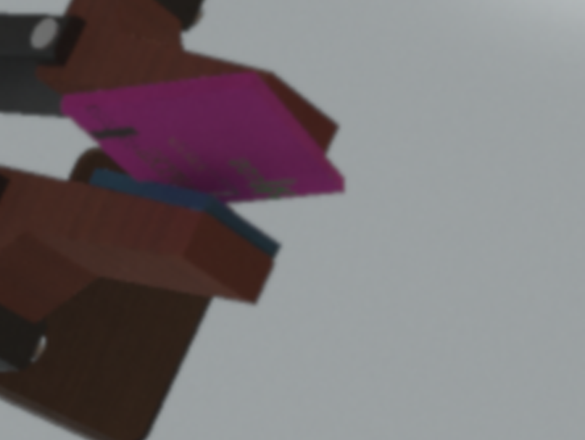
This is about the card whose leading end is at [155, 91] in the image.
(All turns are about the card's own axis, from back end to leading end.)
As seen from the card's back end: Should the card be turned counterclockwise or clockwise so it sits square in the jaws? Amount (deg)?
counterclockwise, 24°
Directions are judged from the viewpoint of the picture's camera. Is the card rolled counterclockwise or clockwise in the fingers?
counterclockwise
